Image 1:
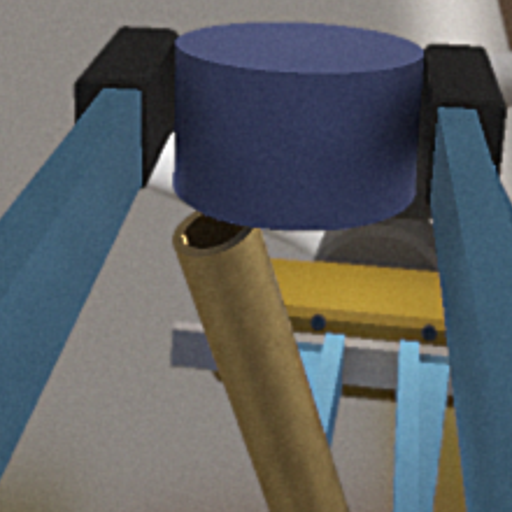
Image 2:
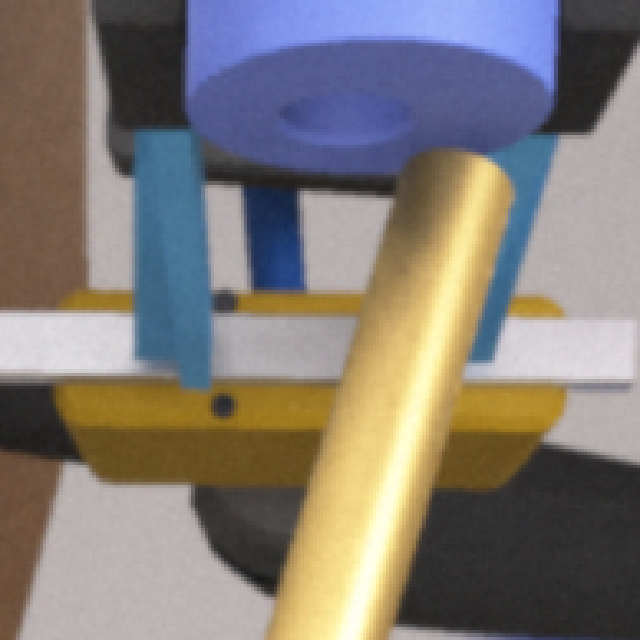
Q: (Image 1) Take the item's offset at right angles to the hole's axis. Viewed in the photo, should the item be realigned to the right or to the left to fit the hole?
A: Right

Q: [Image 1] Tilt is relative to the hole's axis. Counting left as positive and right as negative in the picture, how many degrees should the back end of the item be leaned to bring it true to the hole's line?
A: 16.5°

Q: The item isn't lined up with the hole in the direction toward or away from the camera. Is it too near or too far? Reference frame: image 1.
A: Too near

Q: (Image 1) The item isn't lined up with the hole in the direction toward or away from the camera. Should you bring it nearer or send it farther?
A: Farther

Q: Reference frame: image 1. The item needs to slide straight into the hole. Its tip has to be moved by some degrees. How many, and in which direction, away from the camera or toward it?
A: 13.1 degrees, away from the camera.
